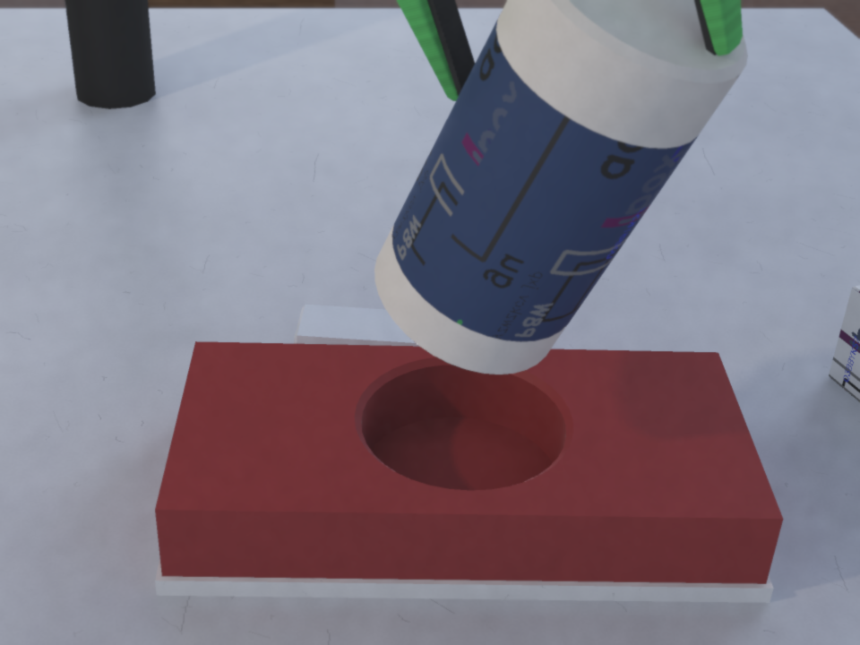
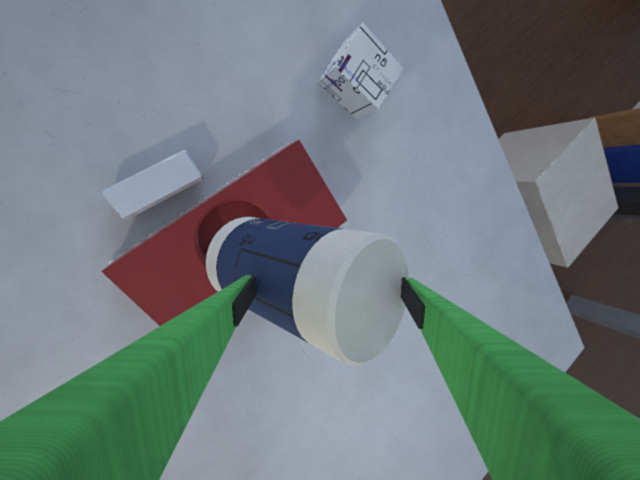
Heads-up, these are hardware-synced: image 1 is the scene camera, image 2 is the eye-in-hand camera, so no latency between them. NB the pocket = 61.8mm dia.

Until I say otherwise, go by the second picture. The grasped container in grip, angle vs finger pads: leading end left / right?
Left
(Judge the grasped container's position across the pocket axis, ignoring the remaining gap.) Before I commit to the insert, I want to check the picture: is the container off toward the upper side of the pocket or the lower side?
It's off toward the lower side in the picture.
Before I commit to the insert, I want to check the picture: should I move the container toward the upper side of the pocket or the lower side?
Move it toward the upper side in the picture.
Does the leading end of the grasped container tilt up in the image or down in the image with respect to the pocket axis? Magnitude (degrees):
Down, 1 degree
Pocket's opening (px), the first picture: (464, 418)
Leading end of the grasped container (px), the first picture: (463, 302)
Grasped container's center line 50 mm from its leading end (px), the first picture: (541, 171)
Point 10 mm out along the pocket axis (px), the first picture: (466, 391)
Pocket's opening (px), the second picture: (239, 240)
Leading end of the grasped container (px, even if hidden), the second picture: (246, 258)
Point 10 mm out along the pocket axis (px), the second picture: (240, 242)
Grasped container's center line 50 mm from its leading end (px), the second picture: (294, 273)
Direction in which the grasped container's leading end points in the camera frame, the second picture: [-0.71, -0.12, 0.70]
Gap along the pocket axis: 43.2 mm
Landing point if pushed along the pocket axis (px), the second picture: (239, 245)
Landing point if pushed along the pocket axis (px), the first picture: (455, 425)
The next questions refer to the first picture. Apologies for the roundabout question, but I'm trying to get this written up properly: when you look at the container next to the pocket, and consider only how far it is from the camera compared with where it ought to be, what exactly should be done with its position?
Move it farther from the camera
